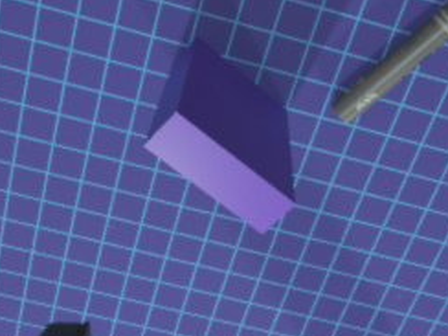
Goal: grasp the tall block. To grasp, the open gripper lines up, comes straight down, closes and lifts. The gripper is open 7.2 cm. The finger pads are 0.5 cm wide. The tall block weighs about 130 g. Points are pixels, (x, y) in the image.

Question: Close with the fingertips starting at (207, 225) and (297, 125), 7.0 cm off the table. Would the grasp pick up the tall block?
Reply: Yes.
